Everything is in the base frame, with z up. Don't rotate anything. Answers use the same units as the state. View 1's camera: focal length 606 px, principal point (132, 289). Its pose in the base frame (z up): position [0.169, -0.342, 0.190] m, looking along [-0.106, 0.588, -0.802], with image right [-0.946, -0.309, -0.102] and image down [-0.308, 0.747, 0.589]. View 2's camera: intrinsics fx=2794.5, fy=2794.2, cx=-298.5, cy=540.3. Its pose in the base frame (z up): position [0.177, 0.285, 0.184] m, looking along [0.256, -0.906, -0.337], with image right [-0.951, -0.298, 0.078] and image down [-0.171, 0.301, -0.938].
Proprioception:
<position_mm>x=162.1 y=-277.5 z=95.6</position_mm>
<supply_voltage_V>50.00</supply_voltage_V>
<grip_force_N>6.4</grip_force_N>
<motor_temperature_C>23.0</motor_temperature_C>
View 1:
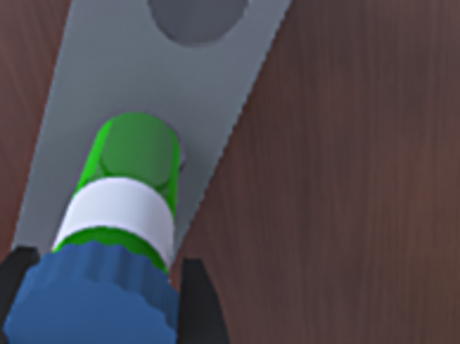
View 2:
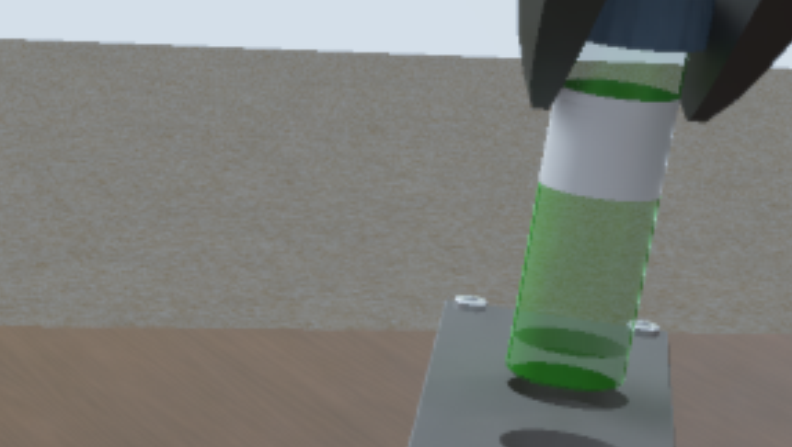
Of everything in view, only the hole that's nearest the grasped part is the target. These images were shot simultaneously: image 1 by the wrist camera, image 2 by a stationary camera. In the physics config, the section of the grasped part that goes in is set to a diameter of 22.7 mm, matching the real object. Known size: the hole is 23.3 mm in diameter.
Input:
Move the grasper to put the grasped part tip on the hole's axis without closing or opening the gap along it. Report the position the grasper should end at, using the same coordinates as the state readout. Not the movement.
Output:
x=160.9 y=-276.1 z=95.6
